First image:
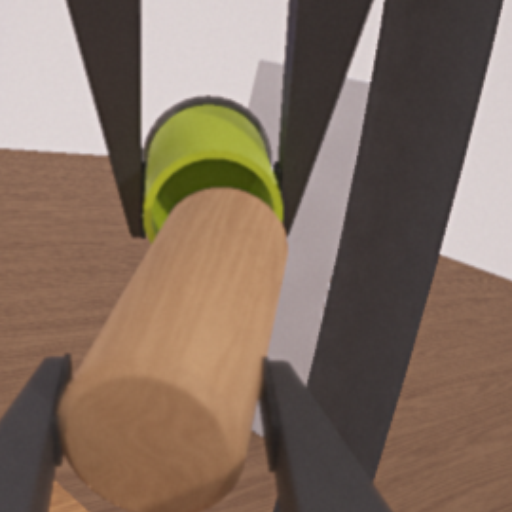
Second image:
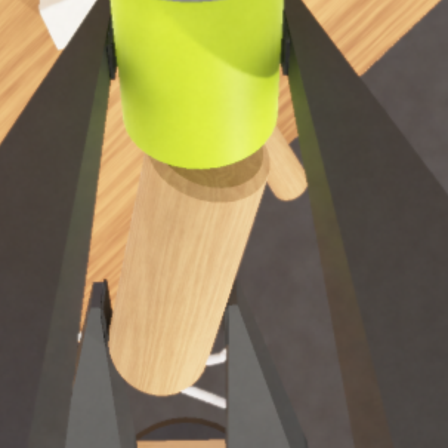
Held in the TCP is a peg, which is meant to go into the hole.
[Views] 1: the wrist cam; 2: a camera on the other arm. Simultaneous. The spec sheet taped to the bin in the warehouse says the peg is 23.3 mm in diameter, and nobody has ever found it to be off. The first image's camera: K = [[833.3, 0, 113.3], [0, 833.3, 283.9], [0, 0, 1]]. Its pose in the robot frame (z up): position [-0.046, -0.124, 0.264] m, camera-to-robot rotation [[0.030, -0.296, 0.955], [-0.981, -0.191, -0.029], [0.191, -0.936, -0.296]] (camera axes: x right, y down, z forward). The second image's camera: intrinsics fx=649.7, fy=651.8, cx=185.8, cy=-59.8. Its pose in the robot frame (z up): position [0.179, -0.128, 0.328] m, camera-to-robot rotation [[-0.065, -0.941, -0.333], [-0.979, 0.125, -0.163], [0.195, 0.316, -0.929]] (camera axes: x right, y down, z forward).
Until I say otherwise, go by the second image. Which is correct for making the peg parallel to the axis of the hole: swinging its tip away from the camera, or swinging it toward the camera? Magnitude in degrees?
1° toward
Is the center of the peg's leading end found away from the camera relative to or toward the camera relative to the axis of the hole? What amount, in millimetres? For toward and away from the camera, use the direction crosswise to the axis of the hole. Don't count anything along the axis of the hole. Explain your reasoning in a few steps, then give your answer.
The second image: tip at [210, 143], hole at [199, 107]
The first image: tip at [224, 245], hole at [212, 216]
Let g be the gap along the axis, d the offset away from the second image's camera, and s the offset to the right in the second image
s ≈ 1.8 mm
In the second image it looks 6.6 mm out along the axis: 0.72 g - 0.69 d + 0.01 s = 6.6
In the first image it looks 5.5 mm out along the axis: 0.38 g + 0.92 d + 0.12 s = 5.5
Solving: g = 10.5 mm, d = 1.4 mm
Final answer: 1.4 mm away
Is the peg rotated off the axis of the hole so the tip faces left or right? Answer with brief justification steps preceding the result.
Tip at [210, 143]
50 mm back along its center line: [167, 308]
If it were straight, that would be at [213, 306]
The difference has a component of 45.7 px left
At about 4.51 px/mm, that's 45.7 / 4.51 = 10.1 mm
Its tail end leans asin(10.1 / 50) = 12° that way, so its tip points right
Final answer: Right
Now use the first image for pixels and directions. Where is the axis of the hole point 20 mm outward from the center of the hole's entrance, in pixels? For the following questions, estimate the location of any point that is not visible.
[217, 260]
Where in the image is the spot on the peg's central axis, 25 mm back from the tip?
[201, 305]
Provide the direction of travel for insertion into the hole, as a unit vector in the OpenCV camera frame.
[0.06, -0.45, 0.89]
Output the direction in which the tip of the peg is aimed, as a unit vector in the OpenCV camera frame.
[0.26, -0.42, 0.87]
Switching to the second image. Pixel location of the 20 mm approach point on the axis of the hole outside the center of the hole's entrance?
[201, 186]
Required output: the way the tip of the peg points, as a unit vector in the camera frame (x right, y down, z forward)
[0.17, -0.87, -0.46]
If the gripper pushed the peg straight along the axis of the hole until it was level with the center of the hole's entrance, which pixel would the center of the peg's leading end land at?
[209, 101]
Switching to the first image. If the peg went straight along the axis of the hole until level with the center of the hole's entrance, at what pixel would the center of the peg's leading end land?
[221, 223]
